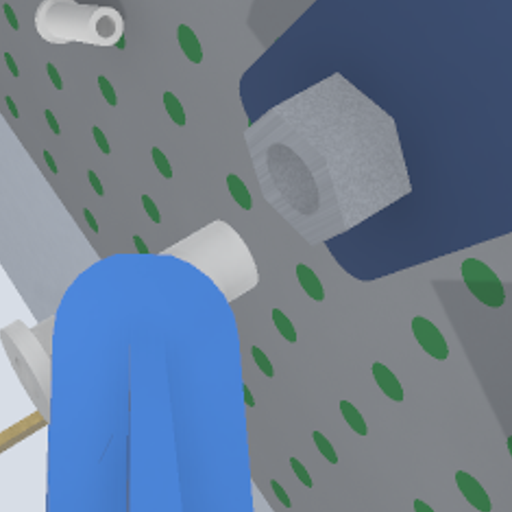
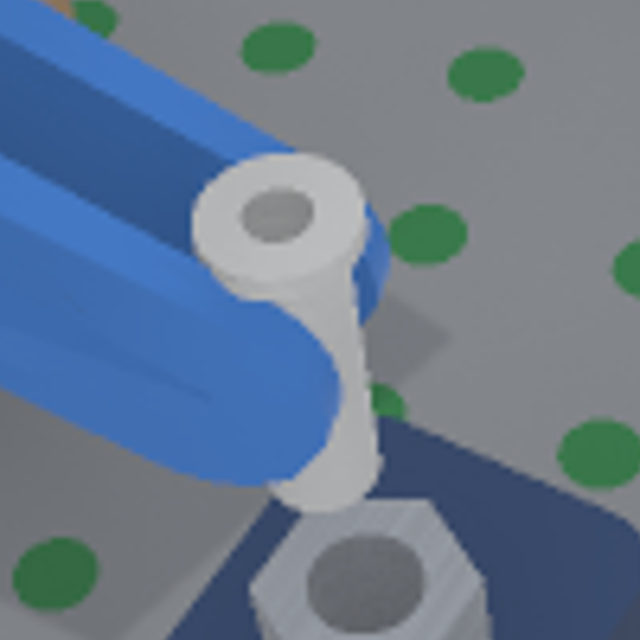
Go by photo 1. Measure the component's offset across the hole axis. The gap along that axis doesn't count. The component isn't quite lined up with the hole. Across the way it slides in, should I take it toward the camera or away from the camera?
toward
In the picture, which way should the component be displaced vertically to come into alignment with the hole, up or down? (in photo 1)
Up
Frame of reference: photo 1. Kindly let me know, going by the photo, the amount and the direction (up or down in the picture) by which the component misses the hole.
Down, 4 mm
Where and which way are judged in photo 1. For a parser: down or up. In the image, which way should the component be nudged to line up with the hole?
up
